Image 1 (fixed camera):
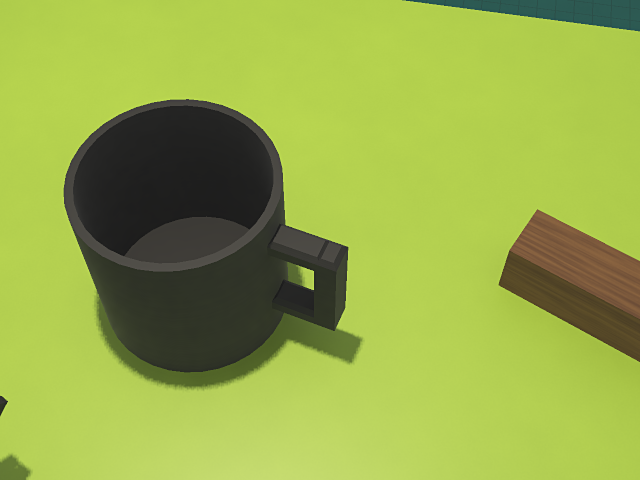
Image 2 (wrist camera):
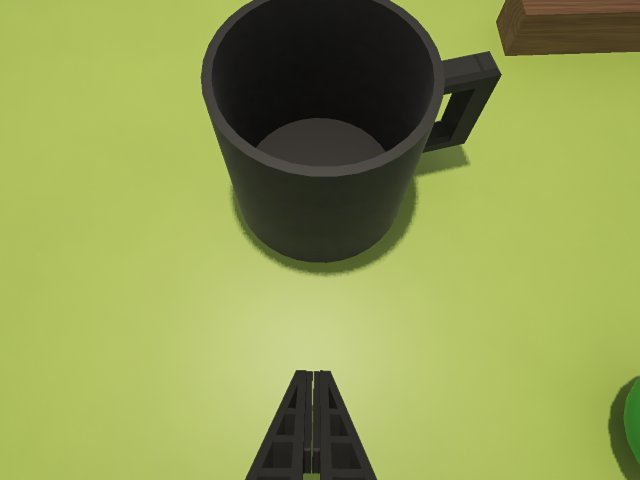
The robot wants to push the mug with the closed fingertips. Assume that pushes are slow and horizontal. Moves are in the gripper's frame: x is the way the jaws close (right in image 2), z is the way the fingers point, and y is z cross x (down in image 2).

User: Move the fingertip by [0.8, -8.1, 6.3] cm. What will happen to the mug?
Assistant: It slides along with almost no turn.

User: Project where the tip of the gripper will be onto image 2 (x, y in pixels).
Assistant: [335, 116]

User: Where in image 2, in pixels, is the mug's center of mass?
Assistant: [333, 145]

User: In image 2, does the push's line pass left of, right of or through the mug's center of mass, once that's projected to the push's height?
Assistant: Through it

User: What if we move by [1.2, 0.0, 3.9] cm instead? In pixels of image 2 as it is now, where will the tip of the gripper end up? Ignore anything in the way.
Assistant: [343, 325]

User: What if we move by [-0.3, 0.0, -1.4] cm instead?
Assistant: [303, 407]
